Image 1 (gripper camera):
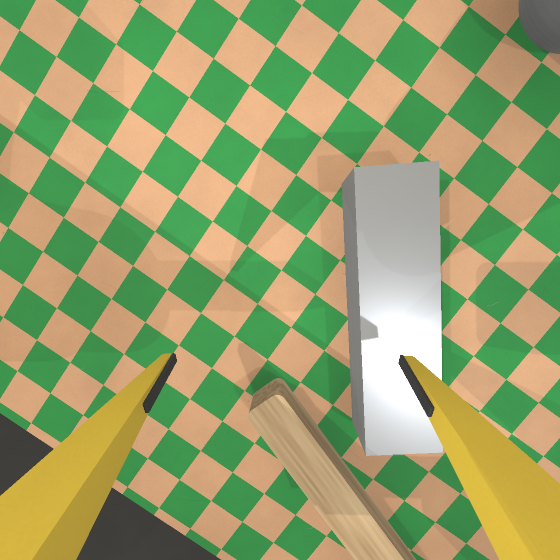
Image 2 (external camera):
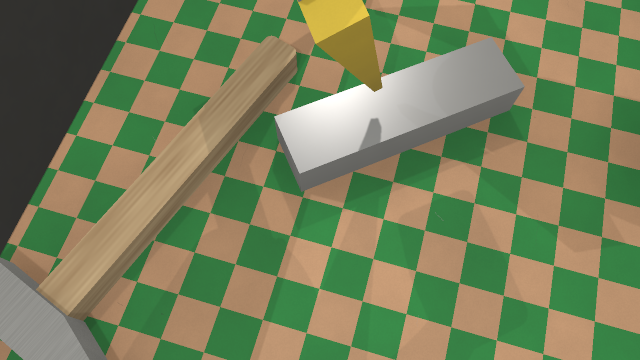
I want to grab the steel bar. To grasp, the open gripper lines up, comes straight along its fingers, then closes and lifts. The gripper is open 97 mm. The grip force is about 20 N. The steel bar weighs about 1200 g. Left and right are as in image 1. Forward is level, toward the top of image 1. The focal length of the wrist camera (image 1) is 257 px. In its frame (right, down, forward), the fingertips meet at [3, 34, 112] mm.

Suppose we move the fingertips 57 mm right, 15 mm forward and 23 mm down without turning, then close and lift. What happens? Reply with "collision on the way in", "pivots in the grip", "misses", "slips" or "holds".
holds

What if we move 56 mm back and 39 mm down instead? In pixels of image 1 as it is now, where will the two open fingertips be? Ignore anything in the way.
[207, 420] and [366, 423]

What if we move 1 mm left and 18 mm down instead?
[188, 343] and [380, 344]
